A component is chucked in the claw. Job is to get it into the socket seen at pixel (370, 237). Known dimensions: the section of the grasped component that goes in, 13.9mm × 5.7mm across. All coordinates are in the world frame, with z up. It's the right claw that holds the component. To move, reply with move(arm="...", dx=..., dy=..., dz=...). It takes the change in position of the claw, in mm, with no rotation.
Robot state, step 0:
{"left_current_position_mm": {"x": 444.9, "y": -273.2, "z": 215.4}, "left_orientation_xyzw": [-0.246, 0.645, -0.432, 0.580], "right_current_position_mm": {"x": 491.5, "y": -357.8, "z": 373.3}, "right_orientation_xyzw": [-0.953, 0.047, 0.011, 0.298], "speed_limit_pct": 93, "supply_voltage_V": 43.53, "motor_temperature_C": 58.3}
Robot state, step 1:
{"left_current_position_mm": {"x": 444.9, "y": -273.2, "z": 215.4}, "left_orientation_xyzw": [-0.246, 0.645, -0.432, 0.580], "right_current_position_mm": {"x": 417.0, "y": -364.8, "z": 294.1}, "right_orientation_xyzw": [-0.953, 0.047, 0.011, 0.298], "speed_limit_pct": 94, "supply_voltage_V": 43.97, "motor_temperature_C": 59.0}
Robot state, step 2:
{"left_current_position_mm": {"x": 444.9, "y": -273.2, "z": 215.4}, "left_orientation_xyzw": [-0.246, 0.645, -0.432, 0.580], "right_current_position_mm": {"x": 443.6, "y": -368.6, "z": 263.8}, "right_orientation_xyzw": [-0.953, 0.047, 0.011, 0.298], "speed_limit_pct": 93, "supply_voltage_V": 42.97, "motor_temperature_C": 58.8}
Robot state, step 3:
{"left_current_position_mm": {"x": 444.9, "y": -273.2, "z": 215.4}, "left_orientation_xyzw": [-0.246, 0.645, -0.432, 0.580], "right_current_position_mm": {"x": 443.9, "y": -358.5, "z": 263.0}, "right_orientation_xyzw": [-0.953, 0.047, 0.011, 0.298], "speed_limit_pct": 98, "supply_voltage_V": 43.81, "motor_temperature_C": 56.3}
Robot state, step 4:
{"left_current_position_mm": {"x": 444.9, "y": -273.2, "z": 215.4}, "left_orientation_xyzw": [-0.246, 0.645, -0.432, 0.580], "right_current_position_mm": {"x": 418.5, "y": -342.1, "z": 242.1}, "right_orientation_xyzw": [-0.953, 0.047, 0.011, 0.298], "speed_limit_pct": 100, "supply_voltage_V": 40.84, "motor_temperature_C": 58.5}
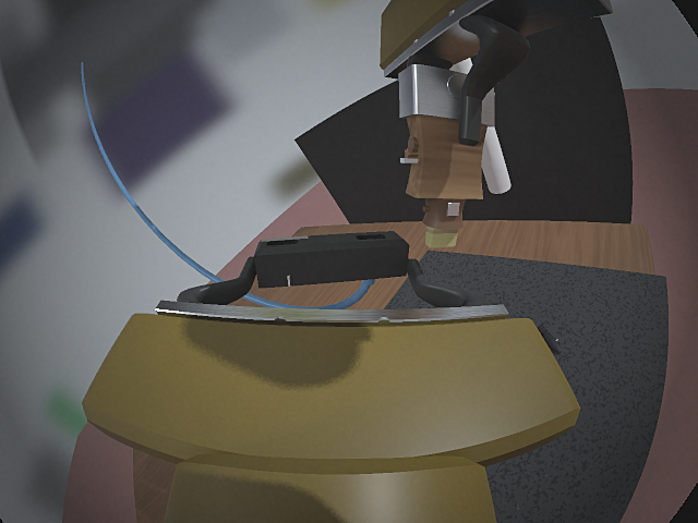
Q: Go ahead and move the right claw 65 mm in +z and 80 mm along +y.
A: move(arm="right", dx=0.0, dy=80.0, dz=65.0)
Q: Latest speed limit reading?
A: 100%
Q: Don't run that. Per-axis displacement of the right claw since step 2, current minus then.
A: {"x": -25.1, "y": 26.5, "z": -21.7}
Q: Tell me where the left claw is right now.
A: {"x": 444.9, "y": -273.2, "z": 215.4}
